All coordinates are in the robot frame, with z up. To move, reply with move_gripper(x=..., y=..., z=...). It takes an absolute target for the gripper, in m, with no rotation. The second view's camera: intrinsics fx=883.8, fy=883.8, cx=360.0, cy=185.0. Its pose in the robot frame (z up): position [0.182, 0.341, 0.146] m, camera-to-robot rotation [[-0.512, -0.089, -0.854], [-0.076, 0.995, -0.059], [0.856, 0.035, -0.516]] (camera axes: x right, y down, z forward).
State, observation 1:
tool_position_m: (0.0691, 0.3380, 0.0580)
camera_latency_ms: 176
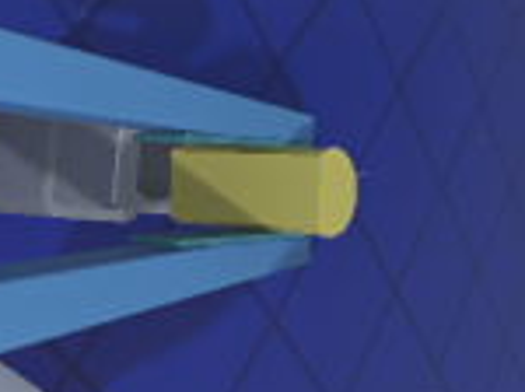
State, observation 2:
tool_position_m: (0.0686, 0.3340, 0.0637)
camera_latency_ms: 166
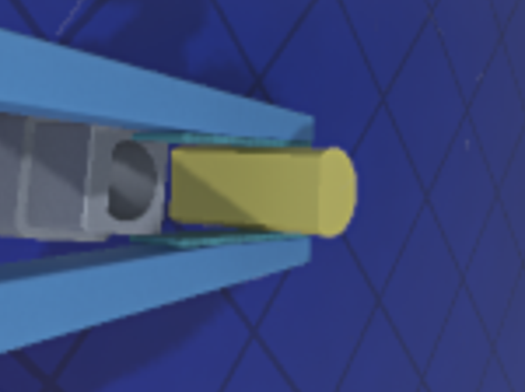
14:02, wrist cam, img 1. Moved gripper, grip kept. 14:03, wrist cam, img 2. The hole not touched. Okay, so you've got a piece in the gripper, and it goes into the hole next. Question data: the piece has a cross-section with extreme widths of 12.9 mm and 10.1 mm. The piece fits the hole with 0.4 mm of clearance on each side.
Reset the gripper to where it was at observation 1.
move_gripper(x=0.0691, y=0.3380, z=0.0580)

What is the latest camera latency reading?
166 ms
